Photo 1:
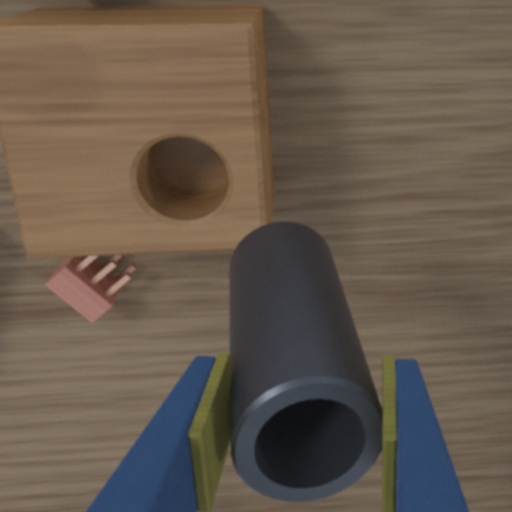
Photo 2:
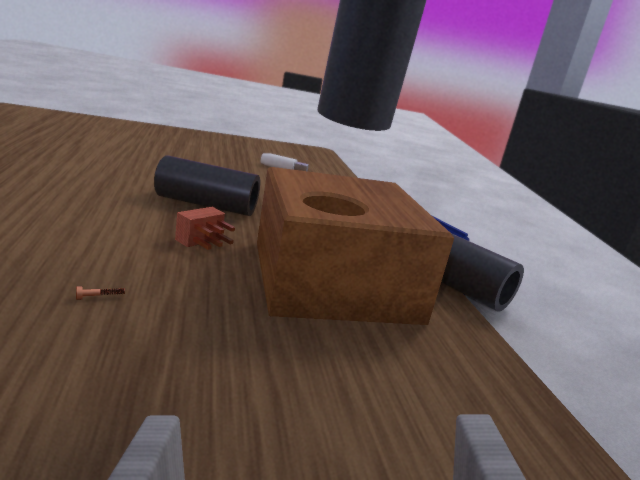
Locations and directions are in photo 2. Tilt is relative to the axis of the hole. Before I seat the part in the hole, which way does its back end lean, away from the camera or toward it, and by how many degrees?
Toward the camera, by 7 degrees.
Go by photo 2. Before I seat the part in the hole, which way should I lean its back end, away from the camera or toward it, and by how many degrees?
Away from the camera, by 7 degrees.
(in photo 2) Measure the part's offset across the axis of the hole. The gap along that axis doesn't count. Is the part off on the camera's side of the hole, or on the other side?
the camera's side
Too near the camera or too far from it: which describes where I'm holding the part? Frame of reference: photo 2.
Too near the camera.
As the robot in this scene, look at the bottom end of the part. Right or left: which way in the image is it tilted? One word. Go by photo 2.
left
